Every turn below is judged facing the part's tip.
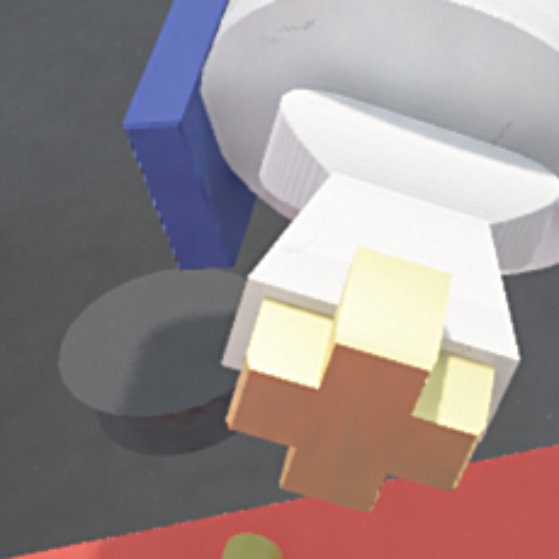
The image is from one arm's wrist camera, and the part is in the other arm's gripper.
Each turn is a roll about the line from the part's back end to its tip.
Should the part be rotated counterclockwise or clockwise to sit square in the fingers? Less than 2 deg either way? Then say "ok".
counterclockwise

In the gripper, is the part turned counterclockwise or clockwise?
clockwise

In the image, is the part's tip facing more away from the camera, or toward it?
toward
